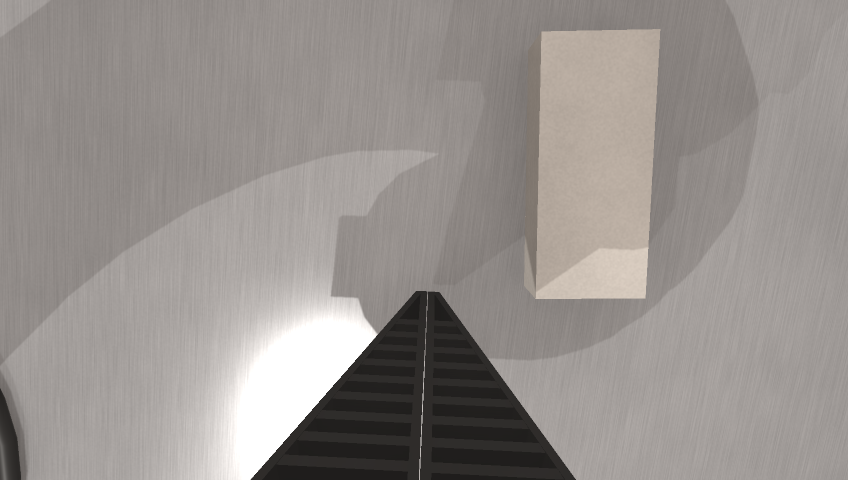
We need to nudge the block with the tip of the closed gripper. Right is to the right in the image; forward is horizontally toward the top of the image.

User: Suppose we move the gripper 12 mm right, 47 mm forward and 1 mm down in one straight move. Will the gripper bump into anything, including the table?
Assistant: No.

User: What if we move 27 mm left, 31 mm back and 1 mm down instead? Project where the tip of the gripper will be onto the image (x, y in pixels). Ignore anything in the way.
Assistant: (336, 408)
